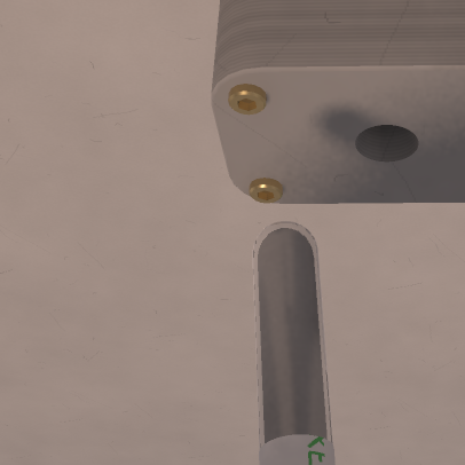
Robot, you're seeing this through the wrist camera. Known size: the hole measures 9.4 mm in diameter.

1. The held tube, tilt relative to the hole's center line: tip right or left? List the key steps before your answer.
Tip at (284, 227)
30 mm back along its center line: (296, 449)
If it were straight, that would be at (272, 459)
The difference has a component of 24.8 px right
At about 9.12 px/mm, that's 24.8 / 9.12 = 2.7 mm
Its tail end leans asin(2.7 / 30) = 5° that way, so its tip points left
So: left
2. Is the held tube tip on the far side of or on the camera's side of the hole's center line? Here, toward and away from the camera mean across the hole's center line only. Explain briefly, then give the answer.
Tip at (284, 227), hole at (386, 143)
Gap along the axis ≈ 24.2 mm
Pushed straight in, it lands at (291, 73)
Its miss has a component of 67.2 px towards the camera
Scale that way ≈ 4.32 px/mm
Offset = 67.2 / 4.32 = 15.6 mm
So: camera's side
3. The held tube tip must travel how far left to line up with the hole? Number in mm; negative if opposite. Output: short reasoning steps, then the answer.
Tip at (284, 227), hole at (386, 143)
Gap along the axis ≈ 24.2 mm
Pushed straight in, it lands at (291, 73)
Its miss has a component of 96.3 px left
Scale that way ≈ 7.09 px/mm
Offset = 96.3 / 7.09 = 13.6 mm
So: -13.6
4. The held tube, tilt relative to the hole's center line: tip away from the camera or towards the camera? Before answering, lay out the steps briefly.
If it were straight, the held tube would be seen about 59° from end-on
It's seen about 54° from end-on
Its tail end leans 59 - 54 = 5° towards the camera, so its tip points away from the camera
So: away
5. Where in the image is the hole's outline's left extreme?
(355, 142)
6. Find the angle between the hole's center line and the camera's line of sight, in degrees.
55°
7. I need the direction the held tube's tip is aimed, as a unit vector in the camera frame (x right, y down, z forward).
[-0.10, -0.83, 0.55]
